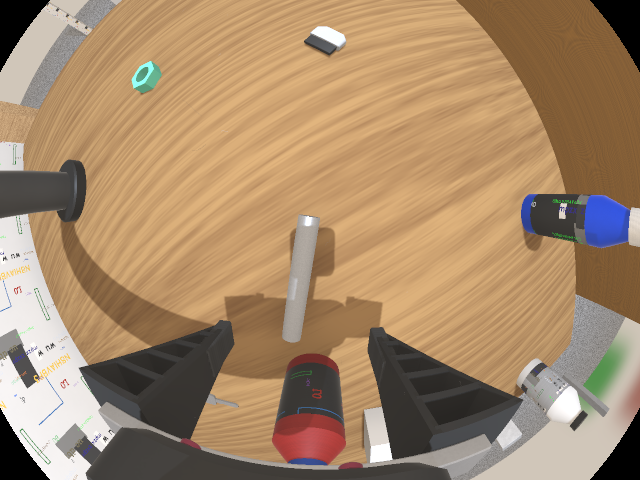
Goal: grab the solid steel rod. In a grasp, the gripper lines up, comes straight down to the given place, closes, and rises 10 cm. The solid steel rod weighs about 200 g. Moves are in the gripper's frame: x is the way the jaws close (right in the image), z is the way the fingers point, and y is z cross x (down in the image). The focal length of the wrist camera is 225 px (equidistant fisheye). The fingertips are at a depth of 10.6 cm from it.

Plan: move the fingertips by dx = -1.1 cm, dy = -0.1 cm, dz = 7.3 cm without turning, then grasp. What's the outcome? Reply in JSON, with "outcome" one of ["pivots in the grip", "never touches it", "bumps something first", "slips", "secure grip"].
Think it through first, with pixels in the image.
Open fingertips: (252, 285) and (338, 288)
Their height above the table: 1.4 cm
Way in: clear.
The fingers overlap it by 0.3 cm from their tips.
They meet a corner or a slope.
That's too steep for friction to hold.
Answer: {"outcome": "slips"}
